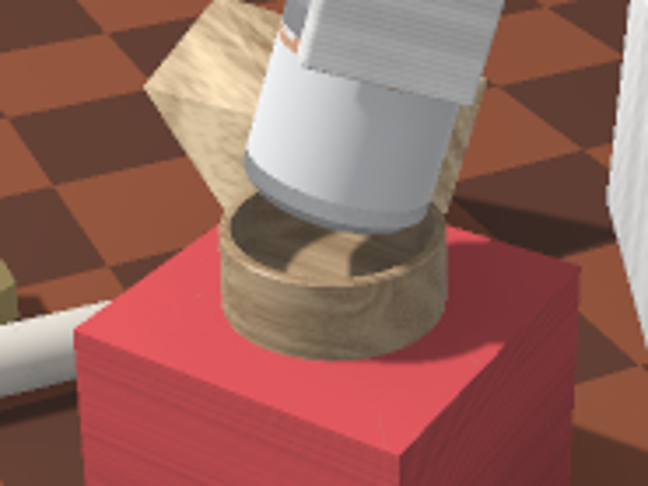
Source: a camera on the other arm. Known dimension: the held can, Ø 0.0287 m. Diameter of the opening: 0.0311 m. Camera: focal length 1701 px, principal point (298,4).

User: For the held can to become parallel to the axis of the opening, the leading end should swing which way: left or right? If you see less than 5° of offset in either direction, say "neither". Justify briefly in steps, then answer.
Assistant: Leading end at (331,196)
10 mm back along its center line: (349,136)
If it were straight, that would be at (330,137)
The difference has a component of 18.2 px right
At about 6.71 px/mm, that's 18.2 / 6.71 = 2.7 mm
Its top leans asin(2.7 / 10) = 16° that way, so its leading end points left
=> right
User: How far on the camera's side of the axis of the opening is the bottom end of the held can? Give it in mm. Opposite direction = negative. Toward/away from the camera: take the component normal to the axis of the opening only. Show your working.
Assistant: Leading end at (331,196), opening at (332,223)
Gap along the axis ≈ 3.8 mm
Pushed straight in, it lands at (332,218)
Its miss has a component of 5.1 px away from the camera
Scale that way ≈ 3.3 px/mm
Offset = 5.1 / 3.3 = 1.5 mm
=> -1.5
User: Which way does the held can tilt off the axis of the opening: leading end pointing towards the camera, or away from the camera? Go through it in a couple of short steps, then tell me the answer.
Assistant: If it were straight, the held can would be seen about 61° from end-on
It's seen about 69° from end-on
Its top leans 69 - 61 = 8° away from the camera, so its leading end points towards the camera
=> towards
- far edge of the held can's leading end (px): (328,166)
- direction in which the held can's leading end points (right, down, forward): [-0.25, 0.93, 0.27]
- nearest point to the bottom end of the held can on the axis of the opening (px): (332,201)
